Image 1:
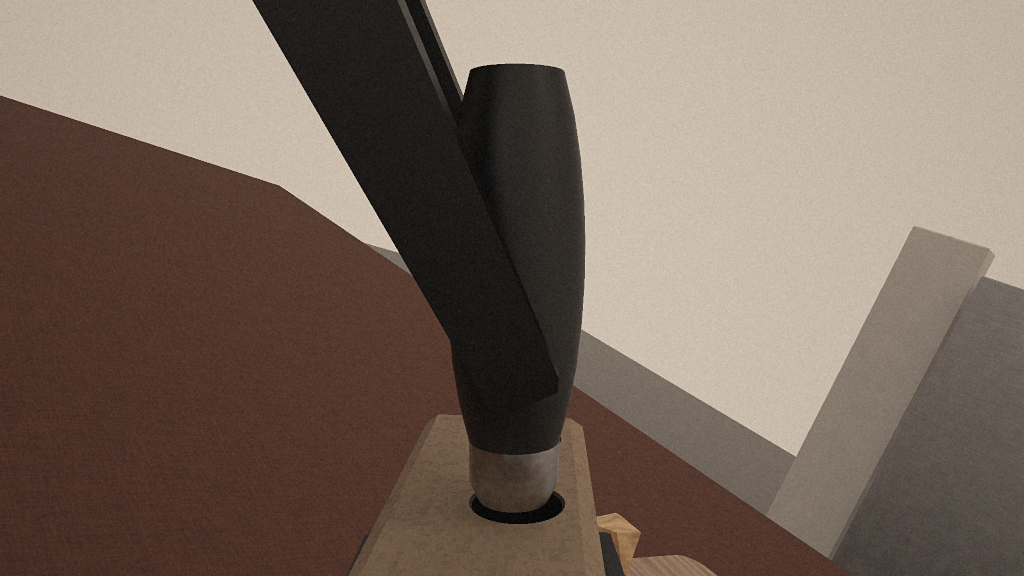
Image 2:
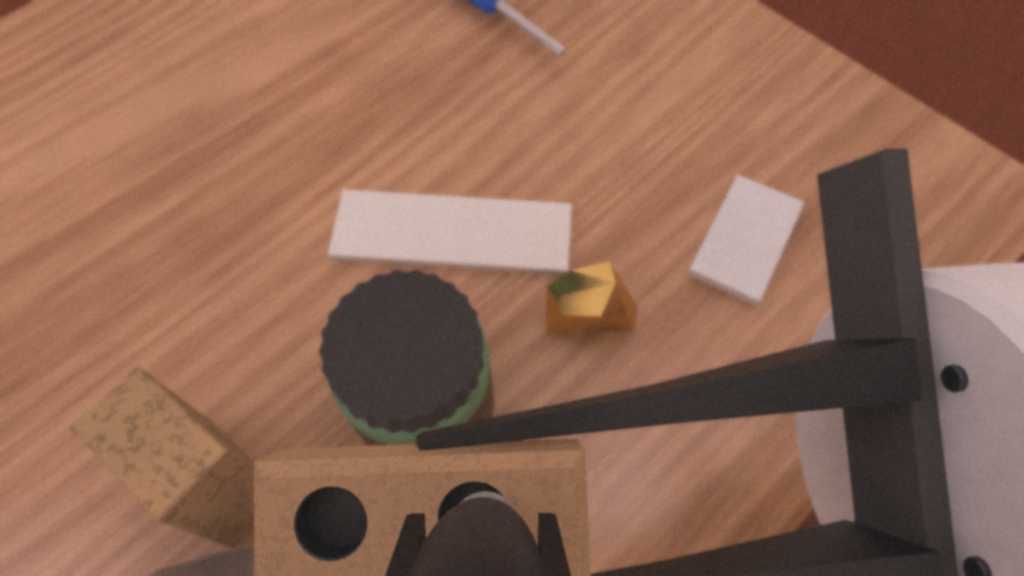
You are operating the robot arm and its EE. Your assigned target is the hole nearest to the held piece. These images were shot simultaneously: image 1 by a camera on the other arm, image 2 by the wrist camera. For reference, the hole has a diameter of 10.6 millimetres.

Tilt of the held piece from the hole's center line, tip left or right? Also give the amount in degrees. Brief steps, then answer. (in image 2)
Tip at [485, 522]
20 mm back along its center line: [480, 563]
If it were straight, that would be at [481, 562]
The difference has a component of 0.8 px left
At about 8.09 px/mm, that's 0.8 / 8.09 = 0.1 mm
Its rear end leans asin(0.1 / 20) = 0° that way
Final answer: 0°

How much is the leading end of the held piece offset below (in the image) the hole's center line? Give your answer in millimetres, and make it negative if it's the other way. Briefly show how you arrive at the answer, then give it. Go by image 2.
Tip at [485, 522], hole at [474, 518]
Gap along the axis ≈ 1.4 mm
Pushed straight in, it lands at [486, 520]
Its miss has a component of 1.9 px down in the image
Scale that way ≈ 6.67 px/mm
Offset = 1.9 / 6.67 = 0.3 mm
Final answer: 0.3

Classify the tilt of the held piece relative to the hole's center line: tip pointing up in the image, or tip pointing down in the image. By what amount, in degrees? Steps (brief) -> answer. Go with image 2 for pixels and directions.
Tip at [485, 522]
20 mm back along its center line: [480, 563]
If it were straight, that would be at [481, 562]
The difference has a component of 0.5 px down in the image
At about 8.3 px/mm, that's 0.5 / 8.3 = 0.1 mm
Its rear end leans asin(0.1 / 20) = 0° that way
Final answer: 0°
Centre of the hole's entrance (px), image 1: [517, 502]
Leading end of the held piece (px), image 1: [513, 497]
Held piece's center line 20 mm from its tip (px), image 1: [514, 324]
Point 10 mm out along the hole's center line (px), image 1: [518, 419]
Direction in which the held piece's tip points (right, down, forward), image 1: [-0.01, 0.99, 0.13]
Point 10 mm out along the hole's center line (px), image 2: [470, 535]
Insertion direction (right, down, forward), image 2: [-0.01, 0.08, 1.00]
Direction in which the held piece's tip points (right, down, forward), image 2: [0.00, 0.07, 1.00]
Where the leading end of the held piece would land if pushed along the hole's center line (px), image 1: [513, 508]
